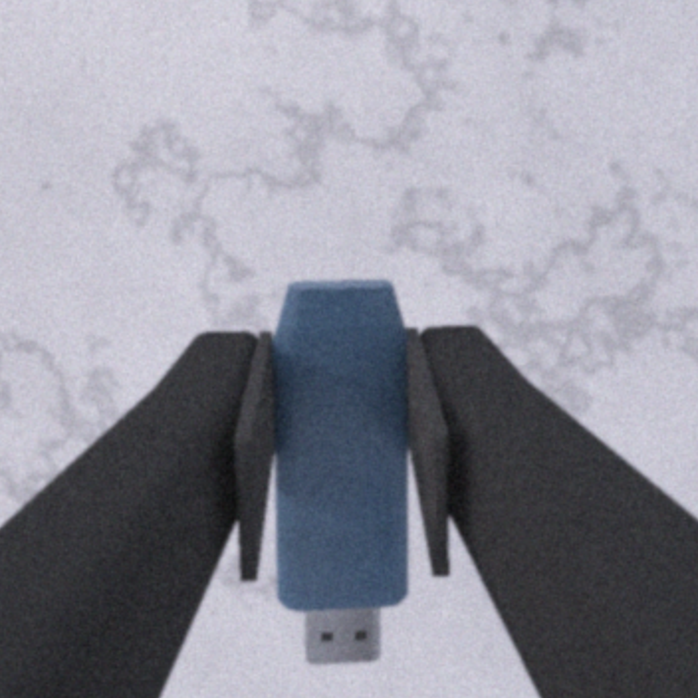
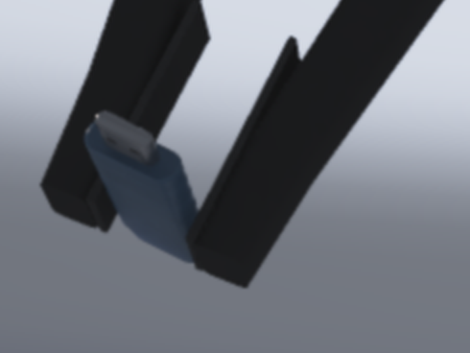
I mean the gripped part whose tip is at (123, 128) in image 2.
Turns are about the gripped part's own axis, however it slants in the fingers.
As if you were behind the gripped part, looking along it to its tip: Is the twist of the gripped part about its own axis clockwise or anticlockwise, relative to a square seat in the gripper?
anticlockwise
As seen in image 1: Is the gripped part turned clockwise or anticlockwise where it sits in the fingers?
anticlockwise
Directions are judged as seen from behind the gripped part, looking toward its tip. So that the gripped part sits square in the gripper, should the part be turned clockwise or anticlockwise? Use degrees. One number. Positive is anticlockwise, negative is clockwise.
-5
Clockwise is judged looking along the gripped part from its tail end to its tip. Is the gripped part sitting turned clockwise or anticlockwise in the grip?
anticlockwise
